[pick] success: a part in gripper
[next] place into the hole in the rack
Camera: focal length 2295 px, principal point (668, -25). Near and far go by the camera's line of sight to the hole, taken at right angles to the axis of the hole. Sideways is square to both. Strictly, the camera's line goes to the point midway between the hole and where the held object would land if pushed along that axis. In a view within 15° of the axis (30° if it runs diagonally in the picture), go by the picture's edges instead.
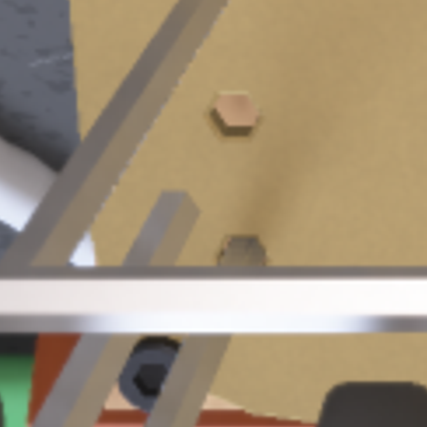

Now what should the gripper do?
Shift the part 0.6 mm right and 1.1 mm to the far side. Then push it straight in.
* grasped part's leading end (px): (176, 210)
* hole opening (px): (233, 116)
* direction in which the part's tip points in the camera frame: [-0.01, -0.27, 0.96]
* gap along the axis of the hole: 23.8 mm
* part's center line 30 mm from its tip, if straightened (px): (79, 393)
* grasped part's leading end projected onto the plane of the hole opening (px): (233, 103)
